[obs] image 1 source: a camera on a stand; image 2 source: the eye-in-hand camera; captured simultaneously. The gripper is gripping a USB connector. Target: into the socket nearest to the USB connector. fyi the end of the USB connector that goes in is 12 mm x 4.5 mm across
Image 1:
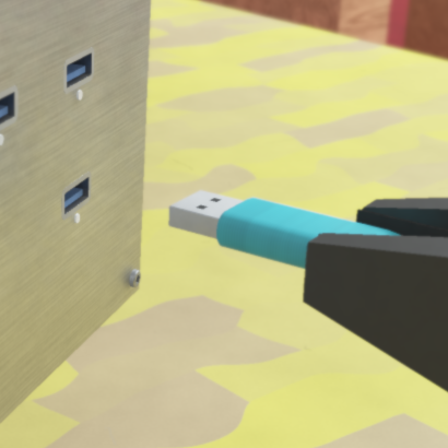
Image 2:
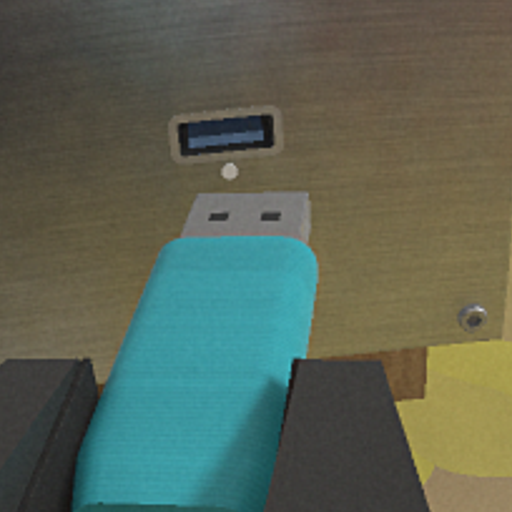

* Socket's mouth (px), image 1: [76, 195]
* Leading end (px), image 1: [184, 207]
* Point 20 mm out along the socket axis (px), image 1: [165, 210]
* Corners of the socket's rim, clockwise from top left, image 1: [64, 193], [88, 176], [88, 197], [64, 215]
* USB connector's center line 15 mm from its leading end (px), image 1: [248, 224]
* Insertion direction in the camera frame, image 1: [-0.90, -0.17, 0.39]
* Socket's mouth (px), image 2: [226, 135]
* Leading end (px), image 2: [253, 210]
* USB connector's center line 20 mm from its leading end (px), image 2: [224, 313]
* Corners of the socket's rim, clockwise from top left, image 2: [176, 123], [272, 113], [275, 147], [180, 157]
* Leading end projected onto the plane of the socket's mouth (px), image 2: [238, 128]
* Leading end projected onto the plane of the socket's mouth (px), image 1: [80, 189]
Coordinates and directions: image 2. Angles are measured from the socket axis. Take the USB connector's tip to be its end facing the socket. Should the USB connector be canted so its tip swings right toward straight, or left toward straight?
Left
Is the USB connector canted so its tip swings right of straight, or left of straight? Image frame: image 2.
Right
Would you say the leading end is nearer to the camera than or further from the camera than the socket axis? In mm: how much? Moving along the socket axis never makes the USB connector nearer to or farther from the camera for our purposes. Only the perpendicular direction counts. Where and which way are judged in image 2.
Nearer, 1 mm
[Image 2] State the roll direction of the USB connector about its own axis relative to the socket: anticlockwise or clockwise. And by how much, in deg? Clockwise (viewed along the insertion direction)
0°
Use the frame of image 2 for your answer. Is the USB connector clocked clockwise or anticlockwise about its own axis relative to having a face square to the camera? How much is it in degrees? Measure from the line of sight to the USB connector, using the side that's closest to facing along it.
Anticlockwise, 19°
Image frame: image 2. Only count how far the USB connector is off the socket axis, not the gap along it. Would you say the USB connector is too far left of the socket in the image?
No
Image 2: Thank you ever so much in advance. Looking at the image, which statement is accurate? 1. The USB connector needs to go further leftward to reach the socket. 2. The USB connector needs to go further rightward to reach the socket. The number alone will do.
1
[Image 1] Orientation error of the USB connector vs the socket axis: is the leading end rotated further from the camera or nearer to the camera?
Further
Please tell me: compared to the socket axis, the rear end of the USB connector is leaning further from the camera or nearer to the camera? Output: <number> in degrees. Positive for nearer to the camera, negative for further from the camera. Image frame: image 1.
+12
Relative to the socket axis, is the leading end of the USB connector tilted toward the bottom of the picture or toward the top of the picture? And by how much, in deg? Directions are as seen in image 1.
Up, 4°
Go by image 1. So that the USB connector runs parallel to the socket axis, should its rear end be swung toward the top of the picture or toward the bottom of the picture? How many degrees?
Up, 4°
